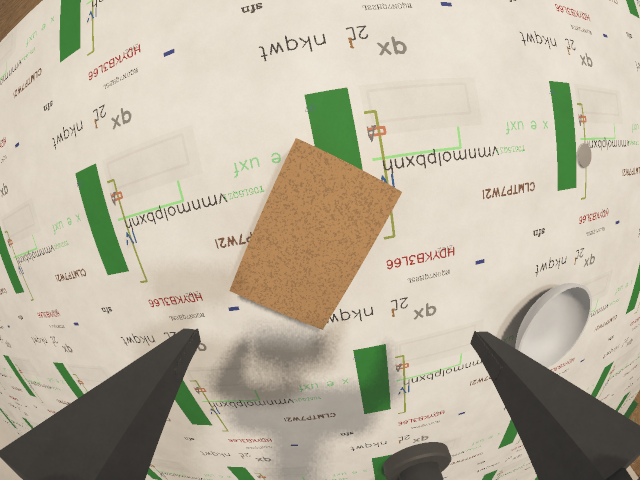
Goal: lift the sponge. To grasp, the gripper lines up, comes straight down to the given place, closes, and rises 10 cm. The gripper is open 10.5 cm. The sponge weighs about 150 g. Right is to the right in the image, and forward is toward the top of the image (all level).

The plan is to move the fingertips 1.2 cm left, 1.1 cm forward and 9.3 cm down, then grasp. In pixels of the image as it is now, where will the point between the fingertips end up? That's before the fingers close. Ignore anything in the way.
[311, 235]

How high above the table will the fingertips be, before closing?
1.3 cm

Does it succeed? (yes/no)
yes
